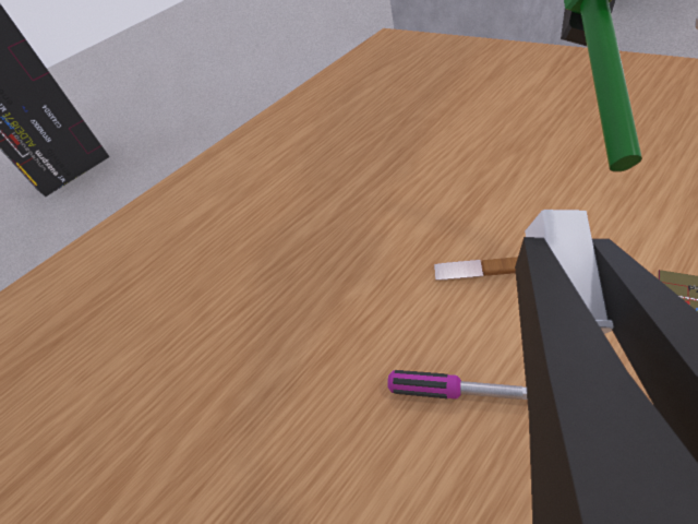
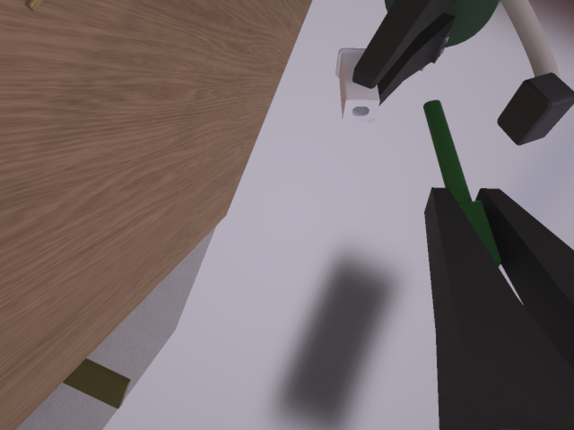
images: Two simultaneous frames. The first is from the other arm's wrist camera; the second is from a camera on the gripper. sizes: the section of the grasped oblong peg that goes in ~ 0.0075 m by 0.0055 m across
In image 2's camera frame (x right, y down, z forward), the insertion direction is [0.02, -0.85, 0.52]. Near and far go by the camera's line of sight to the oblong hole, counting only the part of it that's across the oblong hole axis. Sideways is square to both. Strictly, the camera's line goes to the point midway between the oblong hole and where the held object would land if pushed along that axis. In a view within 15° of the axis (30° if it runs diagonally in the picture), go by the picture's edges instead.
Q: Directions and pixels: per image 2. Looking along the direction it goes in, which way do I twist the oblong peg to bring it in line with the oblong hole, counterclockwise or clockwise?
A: Twist it 17° clockwise.

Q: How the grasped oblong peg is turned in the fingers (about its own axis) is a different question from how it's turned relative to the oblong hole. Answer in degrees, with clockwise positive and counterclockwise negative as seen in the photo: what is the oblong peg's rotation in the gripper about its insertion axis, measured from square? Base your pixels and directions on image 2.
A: -17°

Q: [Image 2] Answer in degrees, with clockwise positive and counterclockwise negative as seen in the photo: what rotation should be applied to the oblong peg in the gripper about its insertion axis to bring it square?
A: +17°

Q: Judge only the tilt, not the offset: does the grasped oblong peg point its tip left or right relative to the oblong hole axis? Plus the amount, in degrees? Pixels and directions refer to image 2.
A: 1 deg left

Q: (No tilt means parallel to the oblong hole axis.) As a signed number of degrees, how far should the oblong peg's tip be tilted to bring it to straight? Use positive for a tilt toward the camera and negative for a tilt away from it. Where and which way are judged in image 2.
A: +2°

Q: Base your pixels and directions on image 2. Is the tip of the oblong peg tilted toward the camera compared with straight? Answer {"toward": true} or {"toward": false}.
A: {"toward": false}
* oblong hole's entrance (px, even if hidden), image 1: [554, 221]
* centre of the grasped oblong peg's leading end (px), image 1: [625, 163]
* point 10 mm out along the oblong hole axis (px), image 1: [549, 193]
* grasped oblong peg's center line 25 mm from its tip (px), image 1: [609, 84]
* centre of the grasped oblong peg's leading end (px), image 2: [431, 105]
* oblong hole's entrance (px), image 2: [360, 111]
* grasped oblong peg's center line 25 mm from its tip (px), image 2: [444, 146]
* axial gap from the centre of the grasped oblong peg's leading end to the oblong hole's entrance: 0.3 mm
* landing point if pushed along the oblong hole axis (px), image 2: [431, 104]
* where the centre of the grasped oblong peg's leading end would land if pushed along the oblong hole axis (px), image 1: [625, 164]

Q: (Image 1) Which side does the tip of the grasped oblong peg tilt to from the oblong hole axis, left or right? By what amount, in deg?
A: 2 deg left

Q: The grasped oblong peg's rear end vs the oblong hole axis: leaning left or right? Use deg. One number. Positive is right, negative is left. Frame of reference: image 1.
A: 2
